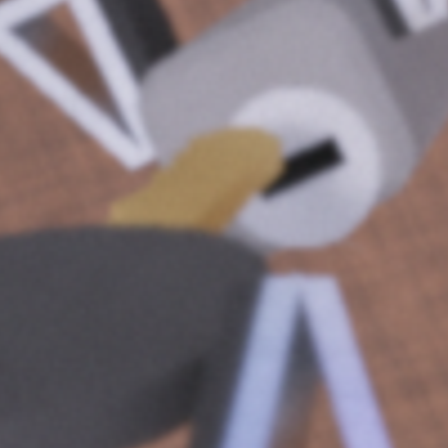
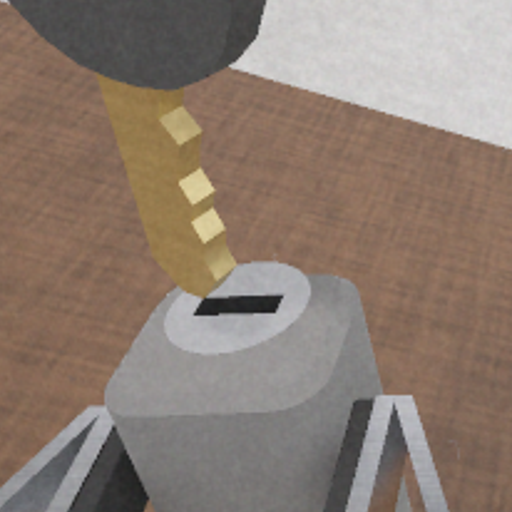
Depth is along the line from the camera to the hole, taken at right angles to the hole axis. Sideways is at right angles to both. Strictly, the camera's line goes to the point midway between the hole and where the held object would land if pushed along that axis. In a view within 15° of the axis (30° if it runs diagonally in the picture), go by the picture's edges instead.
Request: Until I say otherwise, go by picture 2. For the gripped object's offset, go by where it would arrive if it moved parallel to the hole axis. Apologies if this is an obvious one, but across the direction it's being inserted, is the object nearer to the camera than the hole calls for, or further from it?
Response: nearer
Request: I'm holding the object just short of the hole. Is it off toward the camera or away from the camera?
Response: It's off toward the camera.
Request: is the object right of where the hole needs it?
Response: no
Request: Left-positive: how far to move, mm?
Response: -2.4 mm
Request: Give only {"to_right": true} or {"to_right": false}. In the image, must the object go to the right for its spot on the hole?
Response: {"to_right": true}
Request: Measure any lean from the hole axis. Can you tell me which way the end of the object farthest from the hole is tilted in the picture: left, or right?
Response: Right
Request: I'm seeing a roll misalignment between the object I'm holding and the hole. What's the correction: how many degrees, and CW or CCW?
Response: 25° CCW
